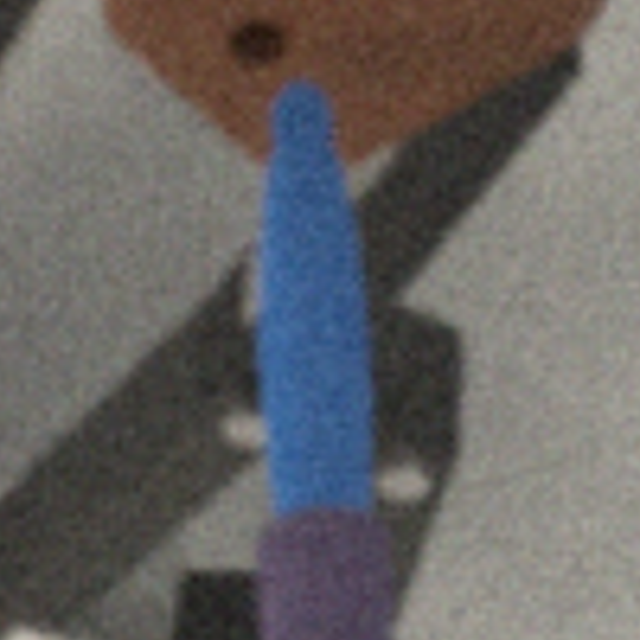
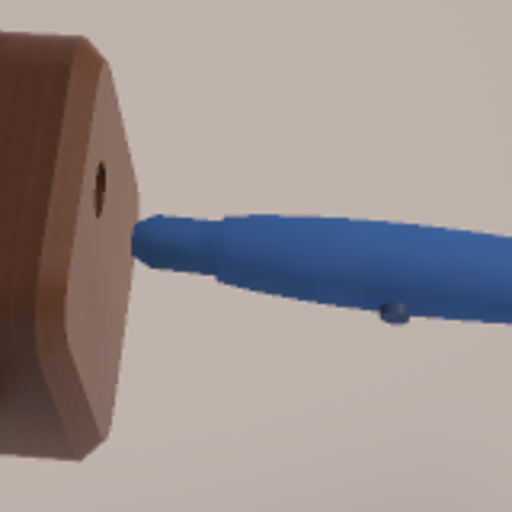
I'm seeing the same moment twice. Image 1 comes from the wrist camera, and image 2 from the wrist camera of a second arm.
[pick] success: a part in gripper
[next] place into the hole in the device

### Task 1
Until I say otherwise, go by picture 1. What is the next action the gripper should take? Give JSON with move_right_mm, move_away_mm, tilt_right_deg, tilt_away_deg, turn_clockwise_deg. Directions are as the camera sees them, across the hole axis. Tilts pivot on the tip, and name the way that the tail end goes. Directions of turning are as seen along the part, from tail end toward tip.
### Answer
{"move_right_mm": -2.8, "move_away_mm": -2.0, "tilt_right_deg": -1, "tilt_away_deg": -3, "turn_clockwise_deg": 0}
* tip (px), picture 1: (301, 93)
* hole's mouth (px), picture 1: (258, 43)
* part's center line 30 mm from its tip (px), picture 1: (321, 491)
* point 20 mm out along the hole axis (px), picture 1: (258, 273)
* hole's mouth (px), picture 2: (100, 189)
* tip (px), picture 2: (134, 239)
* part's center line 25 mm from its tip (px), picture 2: (485, 278)
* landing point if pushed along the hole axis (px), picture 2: (95, 236)
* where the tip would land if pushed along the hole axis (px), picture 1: (300, 64)
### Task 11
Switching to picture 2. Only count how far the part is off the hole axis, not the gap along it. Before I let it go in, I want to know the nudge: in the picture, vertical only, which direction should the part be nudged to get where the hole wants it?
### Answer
Up
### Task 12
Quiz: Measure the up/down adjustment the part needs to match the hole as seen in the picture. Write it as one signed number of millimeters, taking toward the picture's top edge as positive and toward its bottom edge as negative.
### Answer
+3 mm
